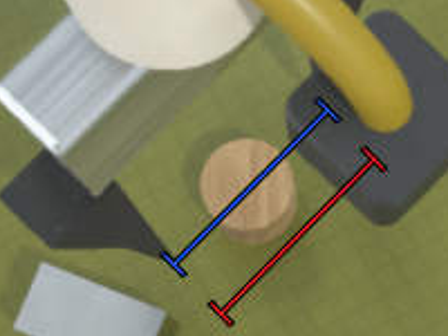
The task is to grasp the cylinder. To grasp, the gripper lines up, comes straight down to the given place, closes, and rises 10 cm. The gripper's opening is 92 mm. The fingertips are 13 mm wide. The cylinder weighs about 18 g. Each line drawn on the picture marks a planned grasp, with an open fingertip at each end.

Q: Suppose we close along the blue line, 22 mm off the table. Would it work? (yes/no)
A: yes
